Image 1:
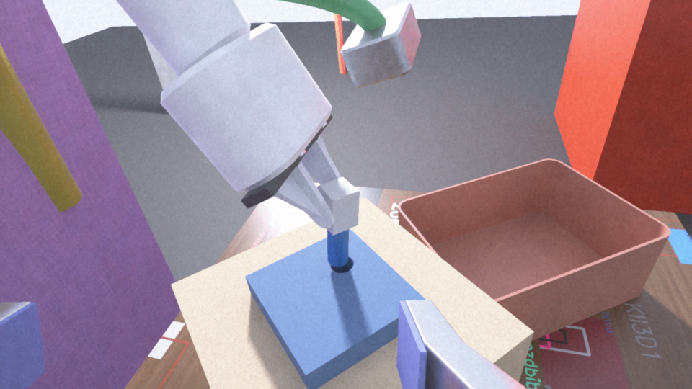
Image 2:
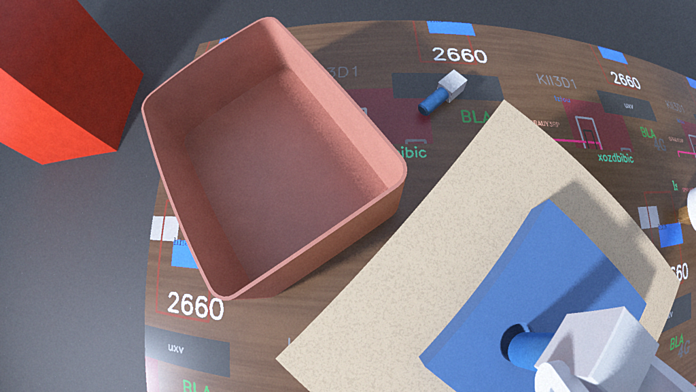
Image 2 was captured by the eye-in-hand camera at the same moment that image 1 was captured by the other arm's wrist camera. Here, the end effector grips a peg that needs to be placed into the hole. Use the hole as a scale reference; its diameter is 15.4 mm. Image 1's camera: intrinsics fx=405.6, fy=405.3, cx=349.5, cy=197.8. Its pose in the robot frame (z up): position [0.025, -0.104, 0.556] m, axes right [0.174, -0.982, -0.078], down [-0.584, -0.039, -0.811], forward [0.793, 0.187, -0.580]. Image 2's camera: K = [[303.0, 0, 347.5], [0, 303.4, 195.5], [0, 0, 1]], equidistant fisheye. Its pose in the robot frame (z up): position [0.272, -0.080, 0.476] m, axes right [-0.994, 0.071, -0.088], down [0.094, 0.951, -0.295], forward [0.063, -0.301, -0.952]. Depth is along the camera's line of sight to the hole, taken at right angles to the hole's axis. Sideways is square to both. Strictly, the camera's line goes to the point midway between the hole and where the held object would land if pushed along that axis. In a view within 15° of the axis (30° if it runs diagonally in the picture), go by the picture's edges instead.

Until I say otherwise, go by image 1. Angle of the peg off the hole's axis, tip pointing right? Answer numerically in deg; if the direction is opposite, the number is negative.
-6
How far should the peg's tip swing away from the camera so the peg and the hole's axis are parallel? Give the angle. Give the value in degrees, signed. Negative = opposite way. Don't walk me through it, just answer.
-1
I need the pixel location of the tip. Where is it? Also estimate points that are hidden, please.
(337, 260)
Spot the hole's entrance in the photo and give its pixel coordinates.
(341, 264)
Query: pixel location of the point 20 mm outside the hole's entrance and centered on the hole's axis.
(339, 242)
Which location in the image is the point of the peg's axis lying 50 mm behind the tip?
(338, 201)
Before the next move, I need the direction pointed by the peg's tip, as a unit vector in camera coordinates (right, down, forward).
[-0.02, 0.80, 0.59]
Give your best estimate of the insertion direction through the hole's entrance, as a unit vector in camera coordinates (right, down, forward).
[0.08, 0.81, 0.58]
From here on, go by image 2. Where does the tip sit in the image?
(522, 349)
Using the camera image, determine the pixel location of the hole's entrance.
(518, 342)
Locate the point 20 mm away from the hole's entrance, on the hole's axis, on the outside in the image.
(542, 350)
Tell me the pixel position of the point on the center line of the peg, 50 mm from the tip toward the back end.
(603, 358)
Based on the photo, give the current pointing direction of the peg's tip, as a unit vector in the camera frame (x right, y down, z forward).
[0.10, 0.39, 0.92]
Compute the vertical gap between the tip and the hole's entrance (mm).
3.0 mm
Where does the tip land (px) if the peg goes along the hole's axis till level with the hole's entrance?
(518, 348)
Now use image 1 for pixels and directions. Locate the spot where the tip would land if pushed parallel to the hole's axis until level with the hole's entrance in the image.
(338, 264)
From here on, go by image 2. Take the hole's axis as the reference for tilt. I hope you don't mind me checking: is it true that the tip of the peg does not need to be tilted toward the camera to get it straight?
No
